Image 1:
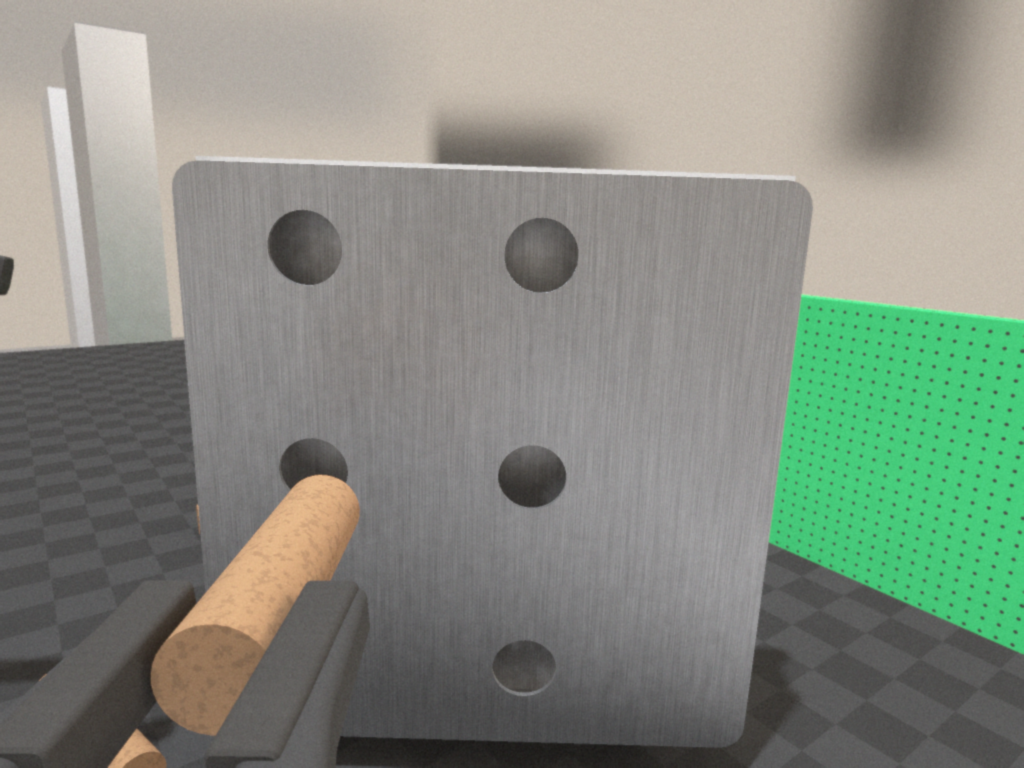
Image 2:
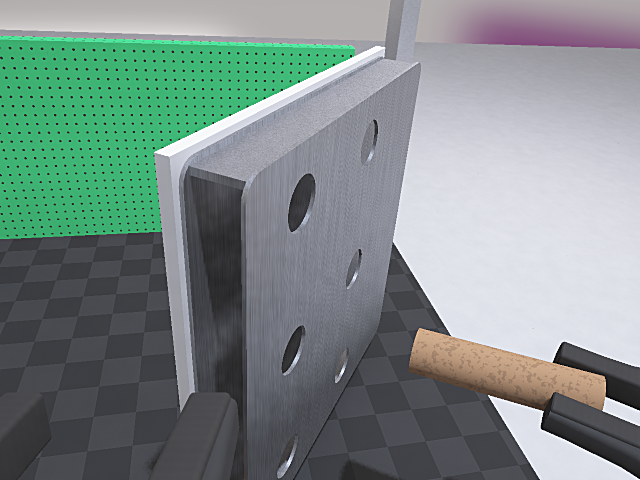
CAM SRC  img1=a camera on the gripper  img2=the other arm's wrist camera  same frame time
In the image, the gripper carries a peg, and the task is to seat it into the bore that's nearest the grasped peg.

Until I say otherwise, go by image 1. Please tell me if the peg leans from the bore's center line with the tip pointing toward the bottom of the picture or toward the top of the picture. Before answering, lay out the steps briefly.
Tip at (322, 510)
50 mm back along its center line: (258, 610)
If it were straight, that would be at (247, 624)
The difference has a component of 12.9 px toward the top of the picture
At about 4.86 px/mm, that's 12.9 / 4.86 = 2.7 mm
Its tail end leans asin(2.7 / 50) = 3° that way, so its tip points toward the bottom of the picture
=> down
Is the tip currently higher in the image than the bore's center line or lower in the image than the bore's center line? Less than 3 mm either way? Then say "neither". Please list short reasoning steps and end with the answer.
Tip at (322, 510), bore at (313, 470)
Gap along the axis ≈ 48.2 mm
Pushed straight in, it lands at (363, 448)
Its miss has a component of 22.6 px toward the top of the picture
Scale that way ≈ 2.9 px/mm
Offset = 22.6 / 2.9 = 7.8 mm
=> higher
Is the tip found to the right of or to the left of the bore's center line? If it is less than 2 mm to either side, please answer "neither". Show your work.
Tip at (322, 510), bore at (313, 470)
Gap along the axis ≈ 48.2 mm
Pushed straight in, it lands at (363, 448)
Its miss has a component of 51.3 px to the right
Scale that way ≈ 3.06 px/mm
Offset = 51.3 / 3.06 = 16.8 mm
=> right
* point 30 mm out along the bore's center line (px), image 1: (283, 509)
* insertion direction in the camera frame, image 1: [0.00, -0.24, 0.97]
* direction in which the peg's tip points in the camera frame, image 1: [-0.04, -0.19, 0.98]
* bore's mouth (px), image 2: (293, 350)
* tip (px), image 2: (414, 350)
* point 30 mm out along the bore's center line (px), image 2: (358, 374)
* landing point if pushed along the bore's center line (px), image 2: (311, 314)
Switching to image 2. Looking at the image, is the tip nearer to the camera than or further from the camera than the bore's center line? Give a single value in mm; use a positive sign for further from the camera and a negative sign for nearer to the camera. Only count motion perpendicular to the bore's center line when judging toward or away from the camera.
6.1
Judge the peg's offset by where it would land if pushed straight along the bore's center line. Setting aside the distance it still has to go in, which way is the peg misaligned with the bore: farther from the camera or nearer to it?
Farther
